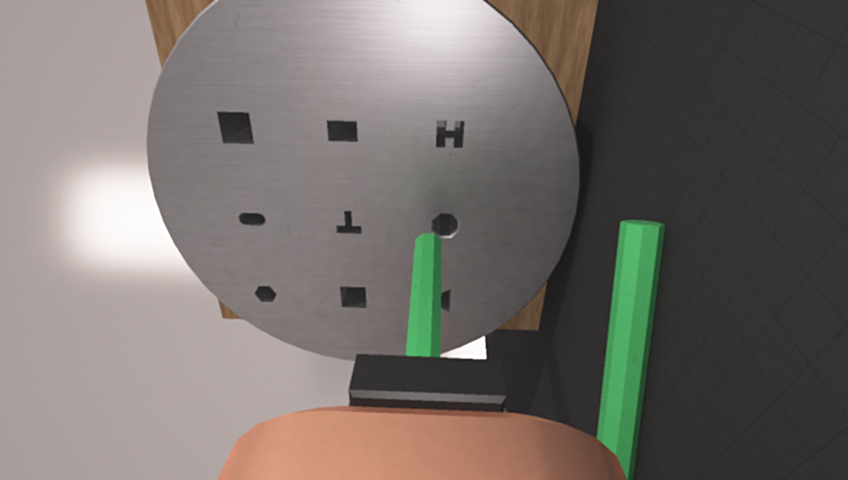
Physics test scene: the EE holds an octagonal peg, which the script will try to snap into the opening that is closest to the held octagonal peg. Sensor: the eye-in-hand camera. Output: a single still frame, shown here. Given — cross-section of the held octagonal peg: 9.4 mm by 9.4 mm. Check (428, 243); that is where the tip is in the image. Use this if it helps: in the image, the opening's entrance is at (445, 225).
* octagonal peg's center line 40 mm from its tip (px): (424, 329)
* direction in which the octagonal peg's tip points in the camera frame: [0.04, -0.62, 0.78]
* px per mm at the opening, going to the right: 2.6
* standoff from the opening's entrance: 14.3 mm
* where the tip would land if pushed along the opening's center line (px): (429, 225)
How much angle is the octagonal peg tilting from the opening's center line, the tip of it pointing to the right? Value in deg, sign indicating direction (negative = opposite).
0
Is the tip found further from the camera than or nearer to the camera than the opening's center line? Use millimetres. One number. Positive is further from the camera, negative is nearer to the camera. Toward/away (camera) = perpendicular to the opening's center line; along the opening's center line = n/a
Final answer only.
-0.1
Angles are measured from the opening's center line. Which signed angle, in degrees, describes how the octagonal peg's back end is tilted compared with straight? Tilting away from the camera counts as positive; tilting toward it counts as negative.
+9°
